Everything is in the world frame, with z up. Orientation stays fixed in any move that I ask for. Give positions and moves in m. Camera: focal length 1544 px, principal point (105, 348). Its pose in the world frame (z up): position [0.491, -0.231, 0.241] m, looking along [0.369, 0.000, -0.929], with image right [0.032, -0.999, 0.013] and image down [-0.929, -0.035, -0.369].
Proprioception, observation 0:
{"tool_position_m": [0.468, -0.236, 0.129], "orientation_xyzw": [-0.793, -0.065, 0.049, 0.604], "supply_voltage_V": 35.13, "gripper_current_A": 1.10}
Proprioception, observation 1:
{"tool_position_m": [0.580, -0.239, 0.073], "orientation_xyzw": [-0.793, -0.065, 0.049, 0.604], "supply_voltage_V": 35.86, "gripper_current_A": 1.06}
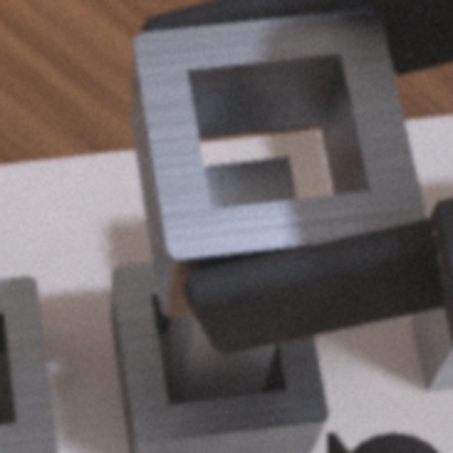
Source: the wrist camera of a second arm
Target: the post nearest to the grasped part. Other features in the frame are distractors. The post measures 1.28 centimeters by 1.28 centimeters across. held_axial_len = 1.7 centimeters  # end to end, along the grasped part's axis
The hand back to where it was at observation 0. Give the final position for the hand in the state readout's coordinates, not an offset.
[0.468, -0.236, 0.129]
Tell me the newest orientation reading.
[-0.793, -0.065, 0.049, 0.604]
